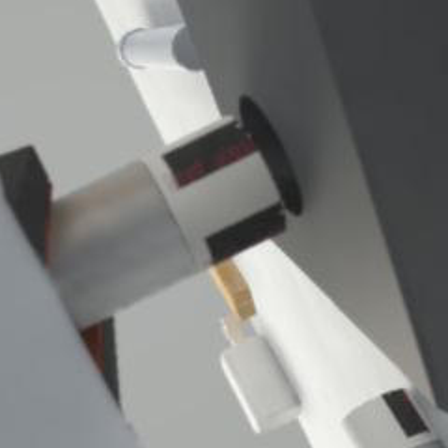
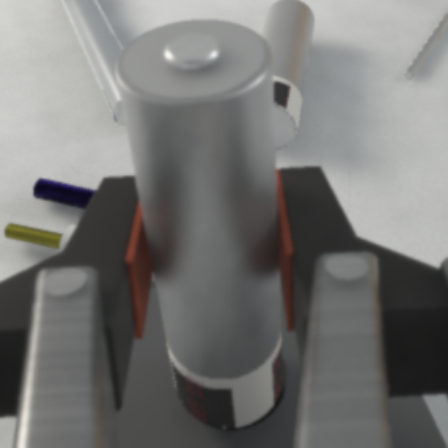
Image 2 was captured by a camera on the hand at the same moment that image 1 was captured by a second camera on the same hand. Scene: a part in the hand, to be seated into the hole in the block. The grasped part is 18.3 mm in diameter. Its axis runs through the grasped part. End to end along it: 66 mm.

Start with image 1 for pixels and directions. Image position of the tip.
(257, 172)
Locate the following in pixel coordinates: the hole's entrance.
(269, 156)
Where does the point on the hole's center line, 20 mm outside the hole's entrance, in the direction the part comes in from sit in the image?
(142, 216)
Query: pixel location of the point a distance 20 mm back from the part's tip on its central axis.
(129, 234)
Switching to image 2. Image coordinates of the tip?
(229, 375)
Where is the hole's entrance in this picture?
(232, 375)
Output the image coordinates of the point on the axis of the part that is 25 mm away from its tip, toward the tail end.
(218, 280)
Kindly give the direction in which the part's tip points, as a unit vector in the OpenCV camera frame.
[0.06, 0.83, 0.56]
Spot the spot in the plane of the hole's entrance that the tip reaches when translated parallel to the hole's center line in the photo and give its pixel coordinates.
(229, 385)
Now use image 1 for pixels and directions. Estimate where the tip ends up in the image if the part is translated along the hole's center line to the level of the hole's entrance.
(275, 164)
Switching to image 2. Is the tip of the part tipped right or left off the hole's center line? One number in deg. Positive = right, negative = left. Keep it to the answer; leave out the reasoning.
1
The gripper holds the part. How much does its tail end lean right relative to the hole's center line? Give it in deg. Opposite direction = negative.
-1
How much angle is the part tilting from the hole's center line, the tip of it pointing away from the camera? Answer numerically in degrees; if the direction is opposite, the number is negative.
0
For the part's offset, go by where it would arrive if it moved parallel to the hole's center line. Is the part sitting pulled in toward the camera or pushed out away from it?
Pulled in toward the camera, 1.7 mm.
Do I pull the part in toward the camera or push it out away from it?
Push it out away from the camera, 1.7 mm.
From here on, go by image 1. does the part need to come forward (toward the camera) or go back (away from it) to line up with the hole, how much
back, 1.1 mm
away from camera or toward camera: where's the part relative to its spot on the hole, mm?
toward camera, 1.1 mm
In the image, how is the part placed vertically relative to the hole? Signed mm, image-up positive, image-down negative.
-1.4 mm
